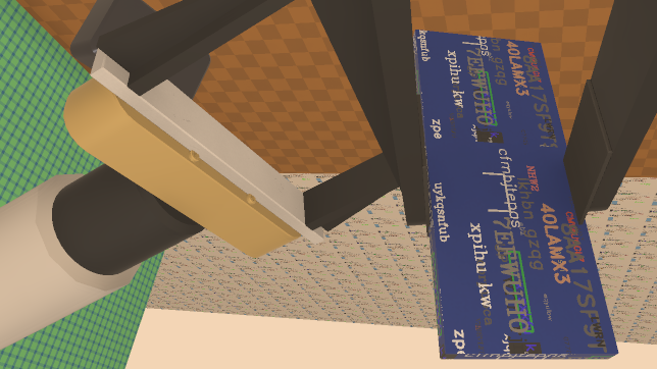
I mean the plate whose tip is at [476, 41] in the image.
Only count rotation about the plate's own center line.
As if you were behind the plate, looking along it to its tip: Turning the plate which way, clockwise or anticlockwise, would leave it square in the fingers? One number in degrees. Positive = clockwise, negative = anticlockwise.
-15

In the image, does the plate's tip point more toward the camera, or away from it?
Away

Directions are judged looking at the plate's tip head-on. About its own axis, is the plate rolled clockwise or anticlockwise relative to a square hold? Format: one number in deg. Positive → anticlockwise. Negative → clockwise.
15

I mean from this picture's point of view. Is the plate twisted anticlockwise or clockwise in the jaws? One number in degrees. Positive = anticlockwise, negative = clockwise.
-15
